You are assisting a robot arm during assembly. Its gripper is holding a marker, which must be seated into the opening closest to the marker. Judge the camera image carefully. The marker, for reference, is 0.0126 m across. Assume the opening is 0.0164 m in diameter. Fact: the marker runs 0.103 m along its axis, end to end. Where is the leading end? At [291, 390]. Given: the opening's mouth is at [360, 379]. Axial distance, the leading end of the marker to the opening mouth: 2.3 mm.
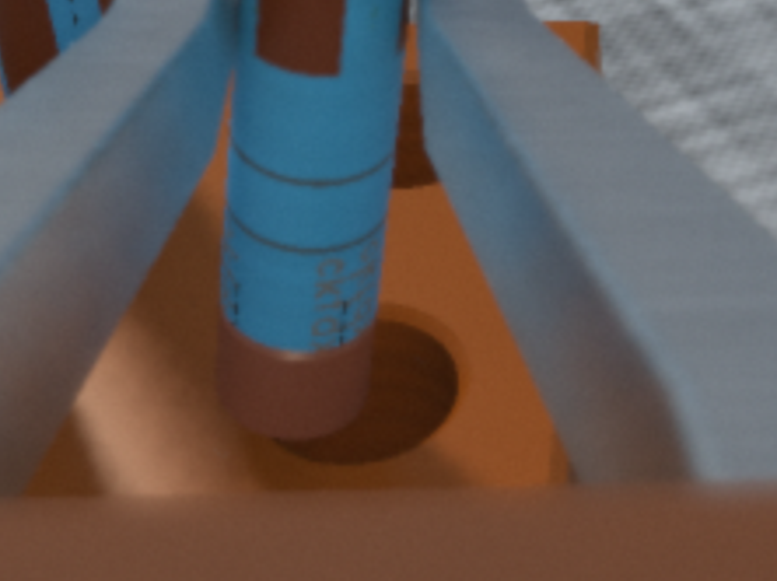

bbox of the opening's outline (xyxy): [262, 310, 457, 454]
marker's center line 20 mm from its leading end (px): [307, 200]
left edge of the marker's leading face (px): [226, 393]
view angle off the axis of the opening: 45°
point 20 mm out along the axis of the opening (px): [331, 194]
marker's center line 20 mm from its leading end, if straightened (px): [257, 202]
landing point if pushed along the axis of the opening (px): [294, 410]
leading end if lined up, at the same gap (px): [356, 360]
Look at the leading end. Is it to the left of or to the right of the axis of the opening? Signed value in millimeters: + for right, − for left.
-6
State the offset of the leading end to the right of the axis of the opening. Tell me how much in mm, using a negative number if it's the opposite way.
-6
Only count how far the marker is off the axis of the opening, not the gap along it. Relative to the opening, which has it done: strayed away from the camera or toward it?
toward
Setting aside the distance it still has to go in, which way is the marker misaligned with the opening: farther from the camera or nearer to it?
Nearer
